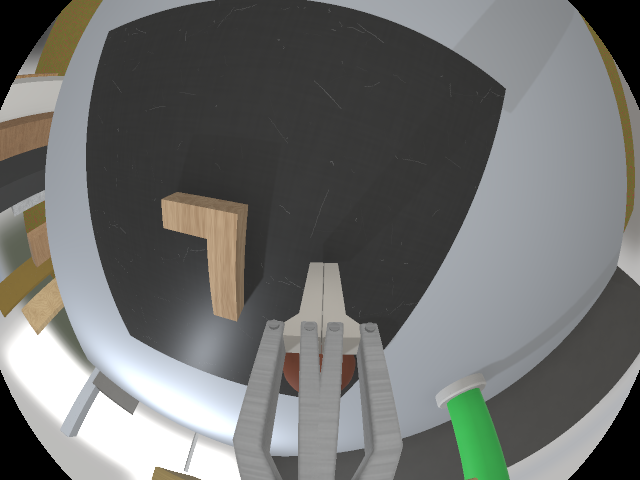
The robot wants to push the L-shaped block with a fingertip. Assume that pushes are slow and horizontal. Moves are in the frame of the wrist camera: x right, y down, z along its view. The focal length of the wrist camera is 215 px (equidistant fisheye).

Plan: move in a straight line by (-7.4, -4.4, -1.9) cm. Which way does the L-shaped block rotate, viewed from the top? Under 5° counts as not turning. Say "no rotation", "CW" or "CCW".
CCW

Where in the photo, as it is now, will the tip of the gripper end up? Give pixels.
(204, 201)

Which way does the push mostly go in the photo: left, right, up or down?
left
